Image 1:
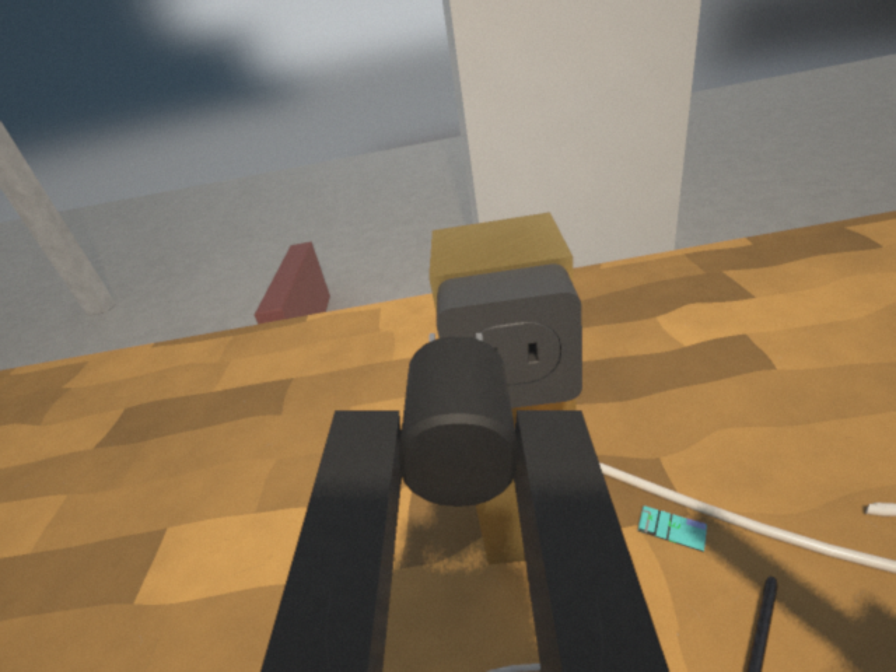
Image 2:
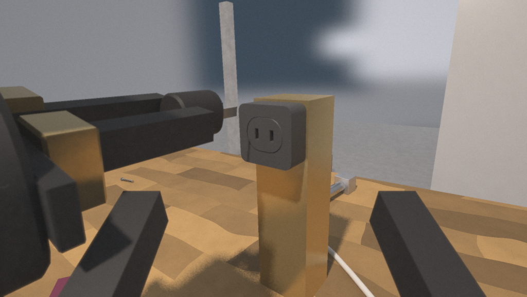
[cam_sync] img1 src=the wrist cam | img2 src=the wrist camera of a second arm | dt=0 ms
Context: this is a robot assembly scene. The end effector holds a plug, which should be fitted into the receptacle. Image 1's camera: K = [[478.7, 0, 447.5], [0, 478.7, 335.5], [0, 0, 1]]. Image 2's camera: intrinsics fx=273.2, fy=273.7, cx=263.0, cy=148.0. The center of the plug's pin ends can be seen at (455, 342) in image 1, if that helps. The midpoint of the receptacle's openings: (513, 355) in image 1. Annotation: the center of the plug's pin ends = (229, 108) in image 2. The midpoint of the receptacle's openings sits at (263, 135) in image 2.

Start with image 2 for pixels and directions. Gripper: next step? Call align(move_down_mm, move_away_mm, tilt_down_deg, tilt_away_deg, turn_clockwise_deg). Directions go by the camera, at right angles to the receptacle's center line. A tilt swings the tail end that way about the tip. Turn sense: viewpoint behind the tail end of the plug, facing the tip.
align(22.6, -10.5, 0, 0, -9)
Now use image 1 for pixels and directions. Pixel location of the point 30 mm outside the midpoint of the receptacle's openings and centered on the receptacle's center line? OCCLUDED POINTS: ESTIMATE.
(525, 421)
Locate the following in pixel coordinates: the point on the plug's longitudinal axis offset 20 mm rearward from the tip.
(456, 389)
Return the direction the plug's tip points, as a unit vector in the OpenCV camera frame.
[0.00, -0.56, 0.83]
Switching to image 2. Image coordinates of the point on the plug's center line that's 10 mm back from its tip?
(218, 110)
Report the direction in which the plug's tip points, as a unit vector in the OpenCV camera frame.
[0.61, -0.23, 0.76]
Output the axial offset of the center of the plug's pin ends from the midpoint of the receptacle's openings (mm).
15.6
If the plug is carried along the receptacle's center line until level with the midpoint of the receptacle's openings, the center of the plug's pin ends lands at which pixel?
(245, 106)
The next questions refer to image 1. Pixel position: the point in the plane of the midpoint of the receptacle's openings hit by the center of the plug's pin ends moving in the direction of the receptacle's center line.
(454, 312)
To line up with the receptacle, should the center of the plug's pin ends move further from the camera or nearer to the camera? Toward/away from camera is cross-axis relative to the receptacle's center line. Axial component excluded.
further
